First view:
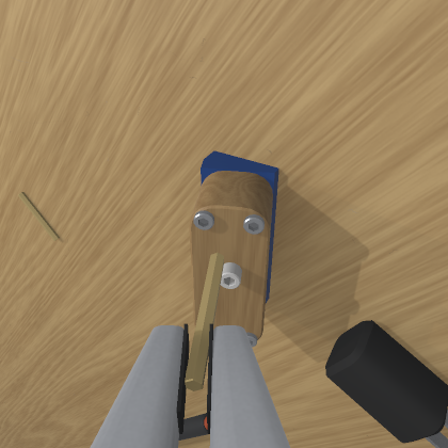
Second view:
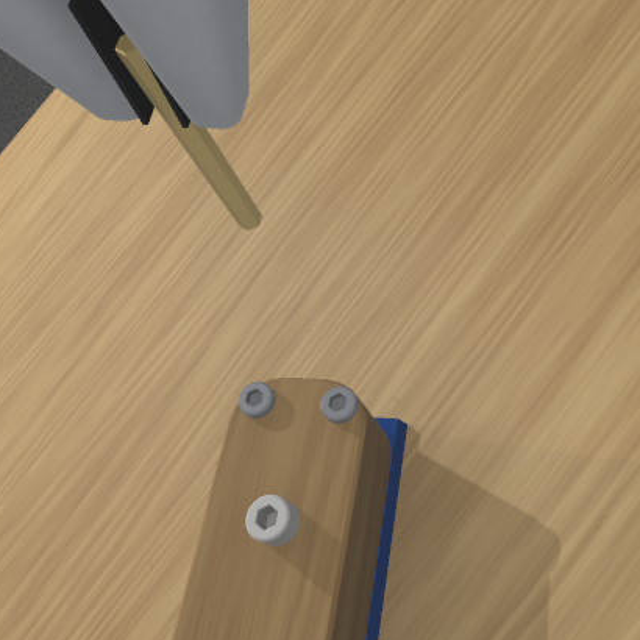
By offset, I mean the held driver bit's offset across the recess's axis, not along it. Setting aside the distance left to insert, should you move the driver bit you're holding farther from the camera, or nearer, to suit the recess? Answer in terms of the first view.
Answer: Farther

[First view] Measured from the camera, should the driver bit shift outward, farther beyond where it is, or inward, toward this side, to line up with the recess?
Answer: Outward
